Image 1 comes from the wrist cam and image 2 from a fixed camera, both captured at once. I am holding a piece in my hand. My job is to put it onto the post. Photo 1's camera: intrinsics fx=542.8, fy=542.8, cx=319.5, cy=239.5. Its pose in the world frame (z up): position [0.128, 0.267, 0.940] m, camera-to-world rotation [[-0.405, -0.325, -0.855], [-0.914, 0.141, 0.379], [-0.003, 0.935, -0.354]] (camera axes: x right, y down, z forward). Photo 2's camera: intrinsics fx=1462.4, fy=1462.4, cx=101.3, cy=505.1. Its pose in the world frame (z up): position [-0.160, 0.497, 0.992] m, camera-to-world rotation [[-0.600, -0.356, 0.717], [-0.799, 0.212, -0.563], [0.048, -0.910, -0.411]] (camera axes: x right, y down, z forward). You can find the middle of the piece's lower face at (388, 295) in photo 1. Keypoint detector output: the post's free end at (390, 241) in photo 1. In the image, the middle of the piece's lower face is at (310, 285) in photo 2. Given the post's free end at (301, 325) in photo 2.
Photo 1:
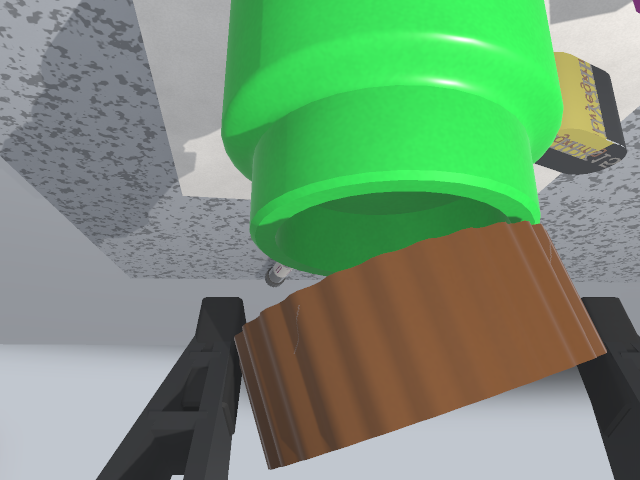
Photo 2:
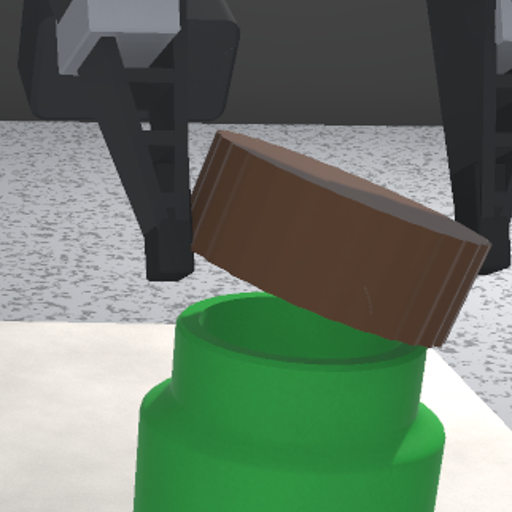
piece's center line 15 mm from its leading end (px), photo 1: (420, 377)
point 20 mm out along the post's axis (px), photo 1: (396, 354)
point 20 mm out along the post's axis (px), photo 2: (312, 227)
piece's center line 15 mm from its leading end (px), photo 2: (341, 214)
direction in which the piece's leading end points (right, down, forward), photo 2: [-0.36, 0.87, 0.33]
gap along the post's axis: 9 mm
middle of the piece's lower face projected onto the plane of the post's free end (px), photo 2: (305, 330)
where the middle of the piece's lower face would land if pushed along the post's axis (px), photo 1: (386, 247)

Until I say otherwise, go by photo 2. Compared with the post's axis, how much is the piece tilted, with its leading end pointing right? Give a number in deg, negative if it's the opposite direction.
-17

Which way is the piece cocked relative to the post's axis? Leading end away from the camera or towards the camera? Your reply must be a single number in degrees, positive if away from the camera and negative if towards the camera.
-6

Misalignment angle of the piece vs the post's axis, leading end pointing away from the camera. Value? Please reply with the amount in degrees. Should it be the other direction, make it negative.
-6

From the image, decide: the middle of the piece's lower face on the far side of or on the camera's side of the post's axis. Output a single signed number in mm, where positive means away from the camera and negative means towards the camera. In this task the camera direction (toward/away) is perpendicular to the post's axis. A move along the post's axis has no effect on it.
-3

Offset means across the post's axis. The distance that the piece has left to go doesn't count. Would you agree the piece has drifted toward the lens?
Yes
